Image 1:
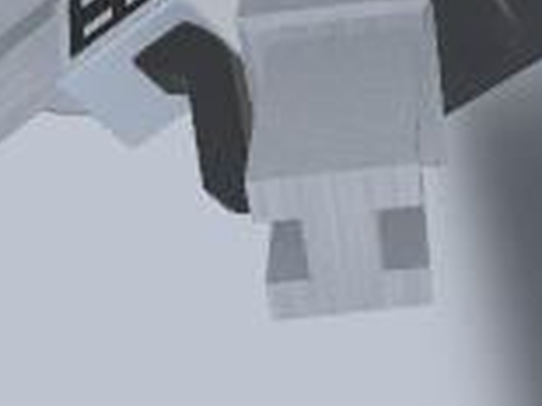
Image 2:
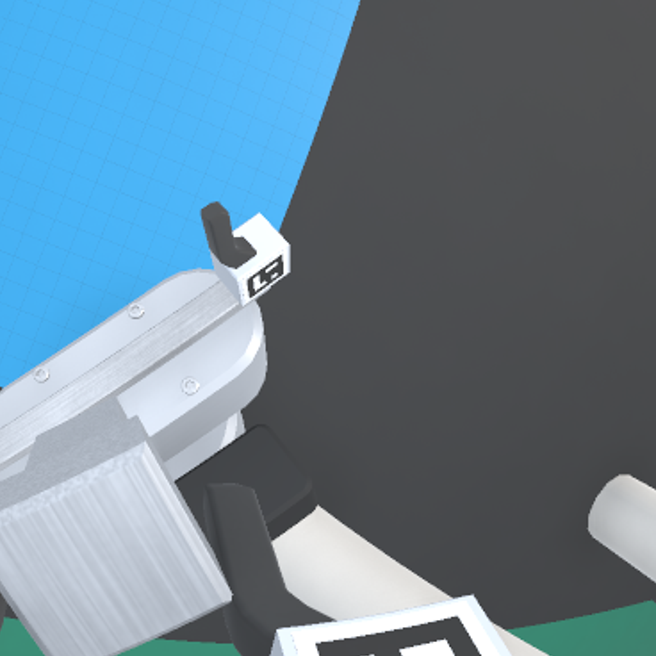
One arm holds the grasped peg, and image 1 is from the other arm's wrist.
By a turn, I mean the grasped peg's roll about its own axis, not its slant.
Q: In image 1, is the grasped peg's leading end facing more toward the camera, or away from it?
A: toward

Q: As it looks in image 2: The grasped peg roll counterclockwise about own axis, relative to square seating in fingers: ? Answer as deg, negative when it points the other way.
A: 28

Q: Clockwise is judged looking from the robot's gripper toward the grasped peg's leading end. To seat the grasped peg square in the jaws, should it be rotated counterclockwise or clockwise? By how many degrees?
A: 28 degrees clockwise

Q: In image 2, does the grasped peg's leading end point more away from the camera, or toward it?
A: away
